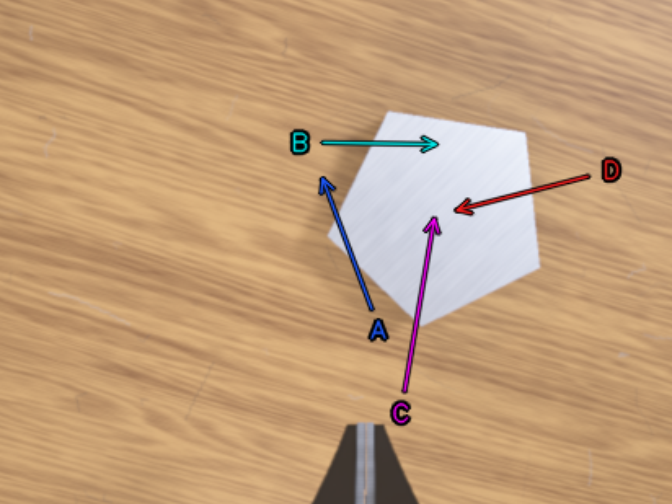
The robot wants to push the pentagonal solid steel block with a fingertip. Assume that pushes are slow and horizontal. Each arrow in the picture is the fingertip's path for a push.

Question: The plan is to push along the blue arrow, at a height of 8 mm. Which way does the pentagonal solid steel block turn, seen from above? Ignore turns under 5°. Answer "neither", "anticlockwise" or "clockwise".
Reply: clockwise
